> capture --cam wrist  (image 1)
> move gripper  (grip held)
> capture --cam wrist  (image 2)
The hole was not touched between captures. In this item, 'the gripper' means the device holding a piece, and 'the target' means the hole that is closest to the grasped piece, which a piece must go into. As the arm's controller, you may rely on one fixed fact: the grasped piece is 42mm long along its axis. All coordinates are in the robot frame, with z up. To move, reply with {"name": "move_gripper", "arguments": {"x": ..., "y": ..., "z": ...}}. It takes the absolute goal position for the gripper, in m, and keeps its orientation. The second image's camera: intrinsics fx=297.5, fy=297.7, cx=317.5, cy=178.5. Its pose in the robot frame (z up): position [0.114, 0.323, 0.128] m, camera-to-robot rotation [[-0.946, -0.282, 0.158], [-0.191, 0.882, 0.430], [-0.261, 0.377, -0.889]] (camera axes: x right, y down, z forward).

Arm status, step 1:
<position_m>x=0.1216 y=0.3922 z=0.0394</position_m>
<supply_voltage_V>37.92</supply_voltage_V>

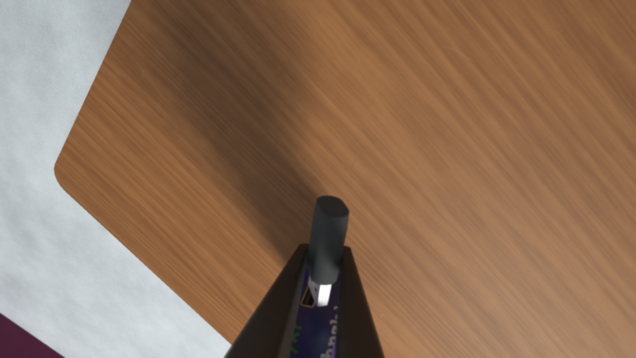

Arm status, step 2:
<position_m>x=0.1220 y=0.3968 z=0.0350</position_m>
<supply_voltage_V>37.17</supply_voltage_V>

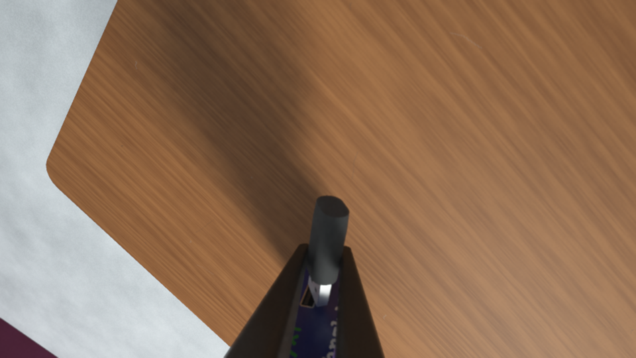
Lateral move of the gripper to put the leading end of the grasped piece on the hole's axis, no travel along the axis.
{"name": "move_gripper", "arguments": {"x": 0.1252, "y": 0.3975, "z": 0.0330}}
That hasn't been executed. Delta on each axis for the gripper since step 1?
x=0.0004 y=0.0046 z=-0.0044
